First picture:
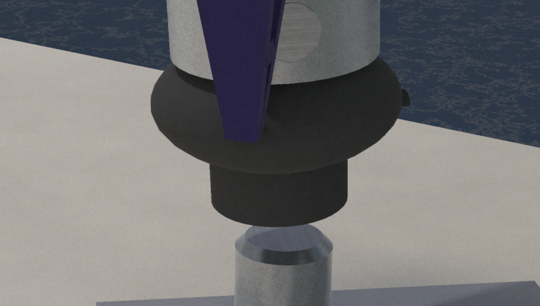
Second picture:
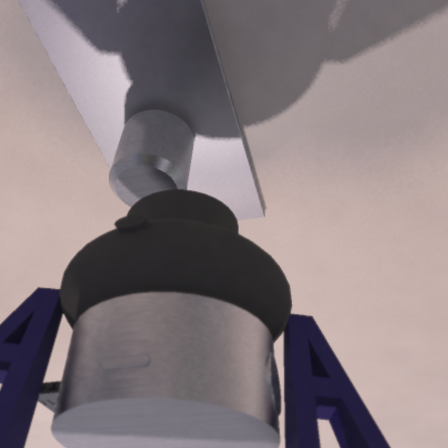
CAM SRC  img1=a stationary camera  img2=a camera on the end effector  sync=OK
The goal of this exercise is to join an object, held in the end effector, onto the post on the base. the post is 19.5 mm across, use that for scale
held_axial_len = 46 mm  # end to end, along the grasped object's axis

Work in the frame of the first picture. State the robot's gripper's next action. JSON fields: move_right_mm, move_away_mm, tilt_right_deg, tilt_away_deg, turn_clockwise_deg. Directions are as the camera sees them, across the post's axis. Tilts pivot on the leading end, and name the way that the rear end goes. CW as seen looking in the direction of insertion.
{"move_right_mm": 1.1, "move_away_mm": 10.0, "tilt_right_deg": 3, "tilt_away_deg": 3, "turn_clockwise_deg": 0}
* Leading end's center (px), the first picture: (279, 198)
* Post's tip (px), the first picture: (284, 235)
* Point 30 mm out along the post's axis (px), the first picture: (287, 89)
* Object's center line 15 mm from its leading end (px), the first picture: (277, 123)
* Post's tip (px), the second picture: (146, 190)
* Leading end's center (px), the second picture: (181, 228)
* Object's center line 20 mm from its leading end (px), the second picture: (176, 305)
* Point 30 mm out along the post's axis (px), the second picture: (122, 291)
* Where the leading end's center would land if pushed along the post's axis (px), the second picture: (187, 192)
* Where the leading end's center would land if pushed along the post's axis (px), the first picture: (278, 256)
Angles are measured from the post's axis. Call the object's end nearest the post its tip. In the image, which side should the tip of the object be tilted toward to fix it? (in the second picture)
Right
